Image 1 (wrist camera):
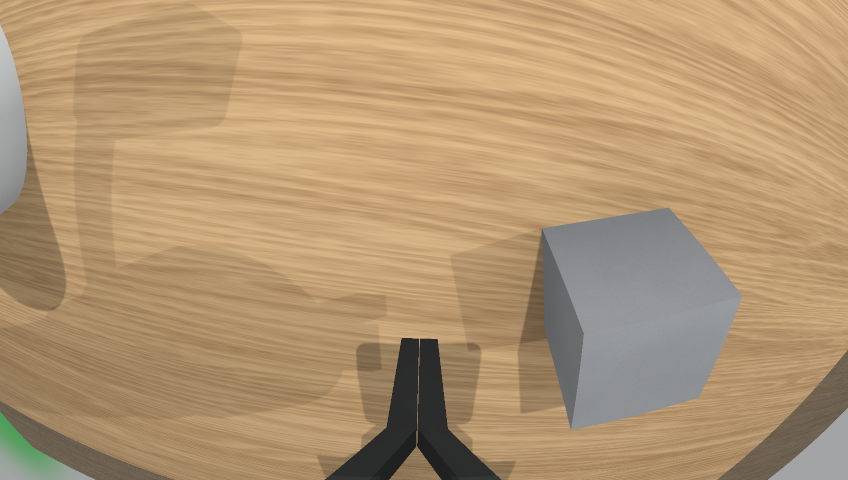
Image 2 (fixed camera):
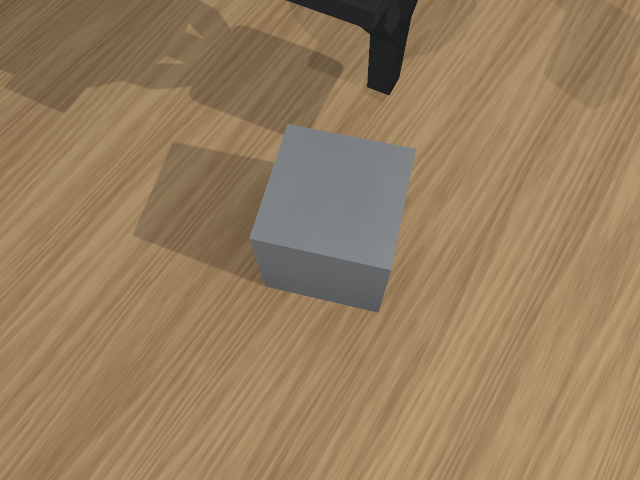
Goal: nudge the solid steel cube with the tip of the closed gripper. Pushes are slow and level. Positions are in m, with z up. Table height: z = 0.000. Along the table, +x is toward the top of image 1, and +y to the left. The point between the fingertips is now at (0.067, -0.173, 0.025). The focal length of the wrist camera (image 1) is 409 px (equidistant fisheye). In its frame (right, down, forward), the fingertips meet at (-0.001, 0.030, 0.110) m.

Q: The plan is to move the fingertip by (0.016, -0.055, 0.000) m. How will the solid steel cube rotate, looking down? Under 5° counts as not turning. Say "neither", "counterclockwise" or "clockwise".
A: clockwise

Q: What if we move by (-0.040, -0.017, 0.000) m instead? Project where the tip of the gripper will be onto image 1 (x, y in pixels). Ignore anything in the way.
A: (468, 423)
